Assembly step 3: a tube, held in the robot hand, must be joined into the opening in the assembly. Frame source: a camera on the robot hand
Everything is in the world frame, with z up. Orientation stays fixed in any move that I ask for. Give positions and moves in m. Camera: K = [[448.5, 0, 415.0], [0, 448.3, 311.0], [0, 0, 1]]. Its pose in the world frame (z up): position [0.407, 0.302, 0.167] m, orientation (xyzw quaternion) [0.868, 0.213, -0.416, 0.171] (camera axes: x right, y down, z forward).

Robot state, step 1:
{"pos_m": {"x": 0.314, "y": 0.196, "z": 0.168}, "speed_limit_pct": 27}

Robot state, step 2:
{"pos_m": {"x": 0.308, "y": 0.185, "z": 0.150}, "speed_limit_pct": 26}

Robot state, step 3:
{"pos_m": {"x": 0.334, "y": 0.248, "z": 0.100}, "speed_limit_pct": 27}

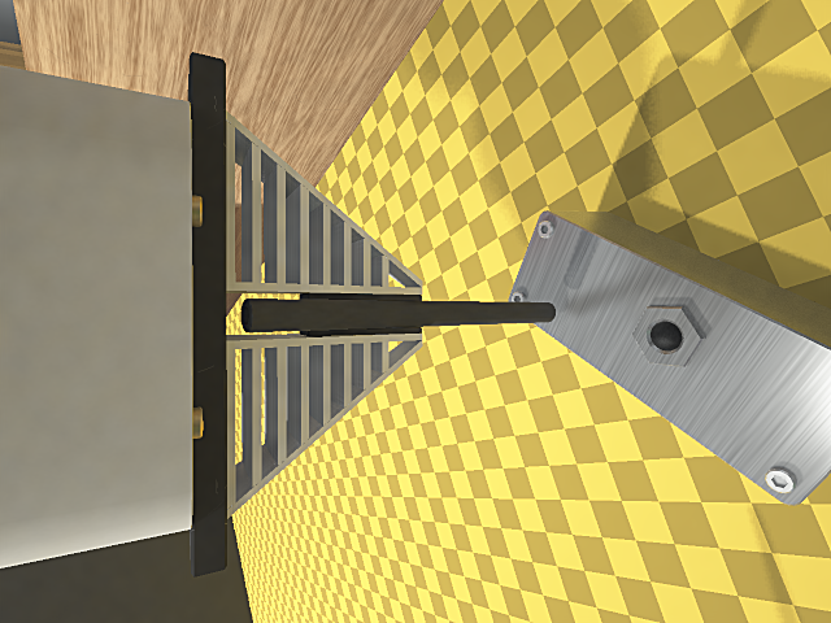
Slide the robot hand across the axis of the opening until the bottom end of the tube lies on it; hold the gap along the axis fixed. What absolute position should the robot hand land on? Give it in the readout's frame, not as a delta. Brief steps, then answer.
Now at {"x": 0.334, "y": 0.248, "z": 0.100}
Move by {"x": 0.033, "y": 0.011, "z": 0.000}
x: 0.334 + 0.033 = 0.367
y: 0.248 + 0.011 = 0.259
z: 0.100 + 0.000 = 0.100
Final answer: {"x": 0.367, "y": 0.259, "z": 0.100}

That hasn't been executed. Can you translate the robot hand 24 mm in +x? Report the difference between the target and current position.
{"x": 0.024, "y": 0.000, "z": 0.000}

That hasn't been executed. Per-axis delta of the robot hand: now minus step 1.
{"x": 0.020, "y": 0.052, "z": -0.068}
